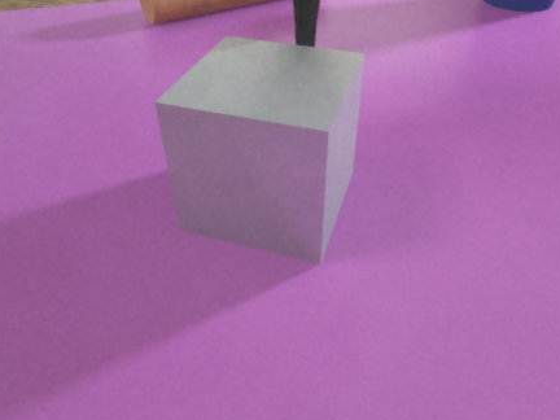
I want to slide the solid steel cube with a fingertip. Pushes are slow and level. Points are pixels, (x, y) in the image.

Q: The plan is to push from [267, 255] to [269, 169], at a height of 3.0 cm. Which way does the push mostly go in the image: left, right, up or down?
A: up

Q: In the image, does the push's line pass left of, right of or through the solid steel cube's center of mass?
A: Through it

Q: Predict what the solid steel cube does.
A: It slides along with almost no turn.
